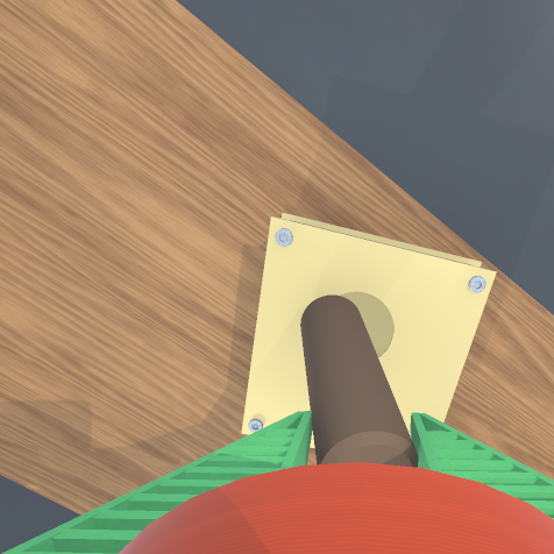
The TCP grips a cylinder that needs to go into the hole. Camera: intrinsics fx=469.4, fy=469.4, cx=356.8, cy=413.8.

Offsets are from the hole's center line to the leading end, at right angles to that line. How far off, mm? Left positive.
9.8 mm
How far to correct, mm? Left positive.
-9.8 mm
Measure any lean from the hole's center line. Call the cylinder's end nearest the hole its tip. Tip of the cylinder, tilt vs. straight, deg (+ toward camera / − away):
6°
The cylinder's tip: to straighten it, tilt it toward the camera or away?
Away, by 6°.
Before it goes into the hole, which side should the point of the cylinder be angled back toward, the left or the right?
It should be angled back toward the right.
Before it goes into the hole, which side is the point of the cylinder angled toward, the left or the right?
It's angled toward the left.
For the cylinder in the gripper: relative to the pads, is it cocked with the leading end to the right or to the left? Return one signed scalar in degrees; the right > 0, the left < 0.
-9
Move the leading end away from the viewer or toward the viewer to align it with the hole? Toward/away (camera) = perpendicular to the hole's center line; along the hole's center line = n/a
away
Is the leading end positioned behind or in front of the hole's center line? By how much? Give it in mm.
in front, 1.6 mm
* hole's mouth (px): [356, 329]
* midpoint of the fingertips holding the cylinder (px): [361, 420]
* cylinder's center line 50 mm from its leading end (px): [348, 391]
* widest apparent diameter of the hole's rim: 75 px
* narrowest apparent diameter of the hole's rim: 72 px
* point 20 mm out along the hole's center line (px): [355, 346]
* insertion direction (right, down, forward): [0.02, -0.44, 0.90]
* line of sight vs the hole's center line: 16 deg
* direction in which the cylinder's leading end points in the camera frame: [-0.15, -0.55, 0.82]
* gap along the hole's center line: 2.3 mm
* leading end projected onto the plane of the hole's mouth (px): [331, 321]
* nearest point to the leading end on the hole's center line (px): [356, 331]
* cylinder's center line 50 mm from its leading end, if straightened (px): [318, 372]
